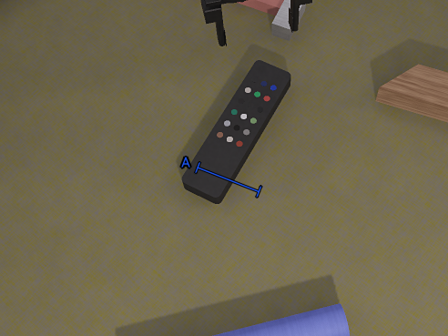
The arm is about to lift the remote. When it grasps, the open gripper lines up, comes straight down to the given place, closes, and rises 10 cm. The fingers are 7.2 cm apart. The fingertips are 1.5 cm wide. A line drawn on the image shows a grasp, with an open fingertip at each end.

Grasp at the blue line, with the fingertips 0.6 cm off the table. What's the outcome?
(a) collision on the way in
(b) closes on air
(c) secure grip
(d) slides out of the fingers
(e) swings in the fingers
a
